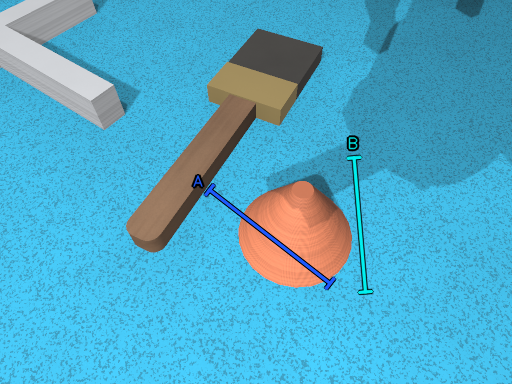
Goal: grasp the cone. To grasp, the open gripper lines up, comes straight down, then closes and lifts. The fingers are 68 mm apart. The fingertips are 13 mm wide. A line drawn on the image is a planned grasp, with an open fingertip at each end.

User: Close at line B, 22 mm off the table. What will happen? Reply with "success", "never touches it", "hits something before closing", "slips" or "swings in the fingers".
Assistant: never touches it
